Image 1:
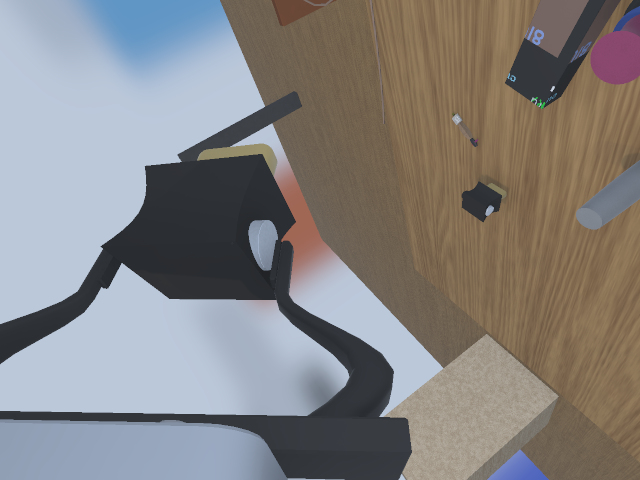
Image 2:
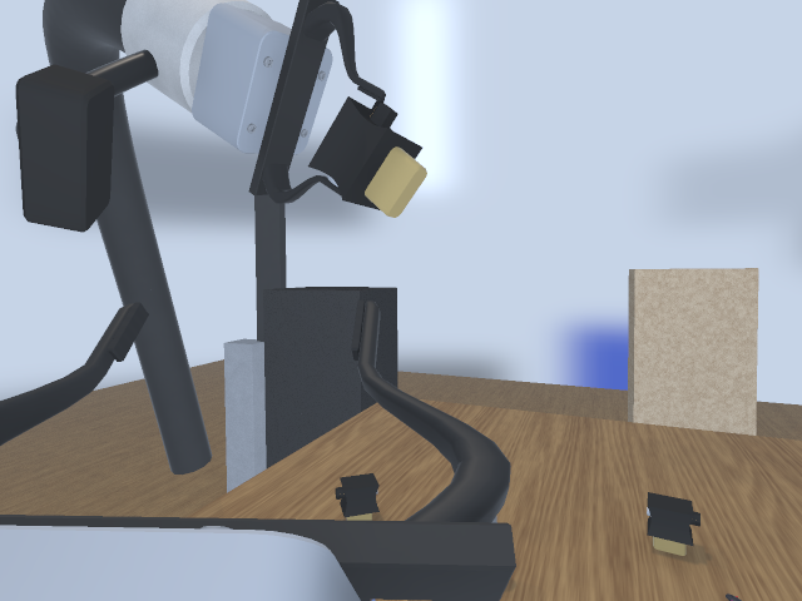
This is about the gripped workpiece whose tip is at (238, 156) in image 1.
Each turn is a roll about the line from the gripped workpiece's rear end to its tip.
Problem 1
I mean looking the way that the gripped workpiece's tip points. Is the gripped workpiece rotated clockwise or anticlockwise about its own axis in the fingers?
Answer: Anticlockwise
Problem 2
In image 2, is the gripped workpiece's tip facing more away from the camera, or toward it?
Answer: Toward
